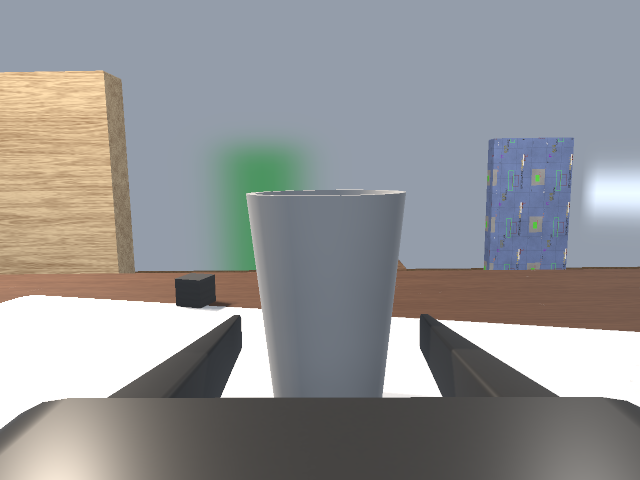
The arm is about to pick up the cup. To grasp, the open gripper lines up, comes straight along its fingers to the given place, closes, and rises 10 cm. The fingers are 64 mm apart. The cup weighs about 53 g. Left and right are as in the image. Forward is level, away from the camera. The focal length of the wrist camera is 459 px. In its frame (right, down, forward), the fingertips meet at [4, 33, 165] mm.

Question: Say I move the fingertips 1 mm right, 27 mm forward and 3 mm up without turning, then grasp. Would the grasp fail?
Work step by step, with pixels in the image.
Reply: Open fingertips: [253, 302] and [407, 301]
Their height above the table: 49 mm
Way in: clear.
The fingers overlap it by 28 mm from their tips.
Width at the pads: 54 mm
Once gripped, the pads press on it about 5° from head-on.
Weight: about 53 g
Center of mass: [327, 308]
The pads can hold that.
Answer: No.
